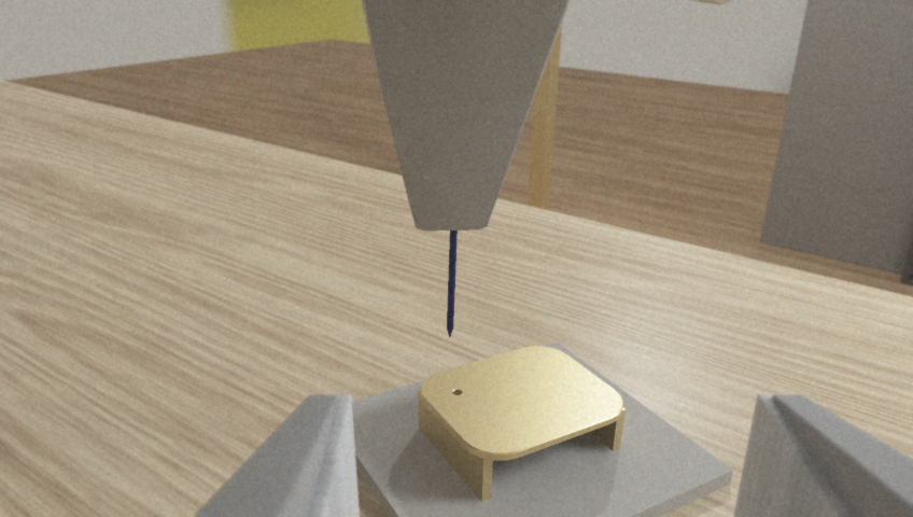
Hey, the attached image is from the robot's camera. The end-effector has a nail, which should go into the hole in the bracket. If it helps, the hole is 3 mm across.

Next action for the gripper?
Move the nail 2.5 mm right and 2.3 mm away from the camera. Then push it straight in.

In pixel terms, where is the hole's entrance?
(457, 392)

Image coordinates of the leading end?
(449, 337)

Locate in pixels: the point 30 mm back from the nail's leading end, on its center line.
(453, 239)

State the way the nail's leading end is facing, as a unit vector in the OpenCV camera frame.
[-0.04, 0.92, 0.39]

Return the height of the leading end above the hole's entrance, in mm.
20.1 mm

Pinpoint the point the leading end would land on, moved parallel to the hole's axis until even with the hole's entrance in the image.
(448, 396)
